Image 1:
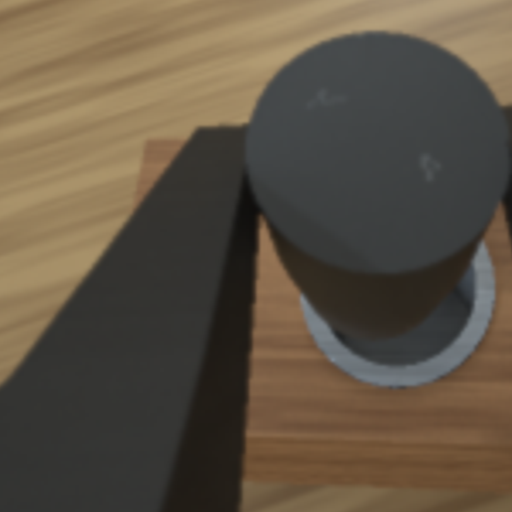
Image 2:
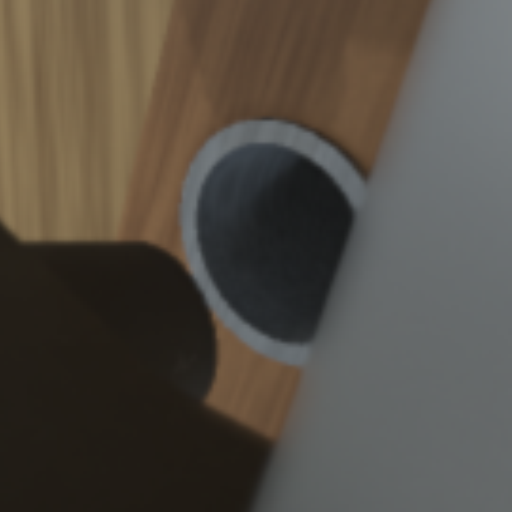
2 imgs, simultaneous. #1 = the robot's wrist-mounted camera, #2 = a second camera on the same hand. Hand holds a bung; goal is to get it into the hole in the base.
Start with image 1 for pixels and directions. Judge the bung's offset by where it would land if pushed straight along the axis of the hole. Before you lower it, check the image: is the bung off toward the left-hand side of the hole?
Yes
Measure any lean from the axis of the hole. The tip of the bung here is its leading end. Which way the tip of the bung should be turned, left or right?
It should be turned to the right.
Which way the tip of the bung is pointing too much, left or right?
It points too much to the left.
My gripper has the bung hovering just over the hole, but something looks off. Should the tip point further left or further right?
Further right.
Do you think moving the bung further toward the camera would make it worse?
Yes
